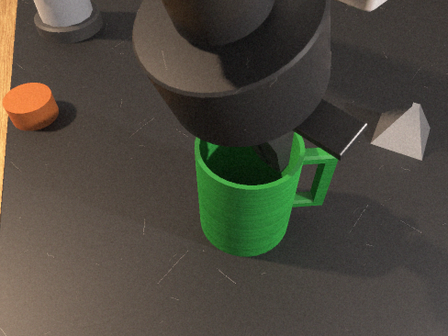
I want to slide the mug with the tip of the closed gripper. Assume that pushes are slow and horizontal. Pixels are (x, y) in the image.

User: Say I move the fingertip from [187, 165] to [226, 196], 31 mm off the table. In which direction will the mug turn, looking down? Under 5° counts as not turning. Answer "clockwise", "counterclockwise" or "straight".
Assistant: counterclockwise
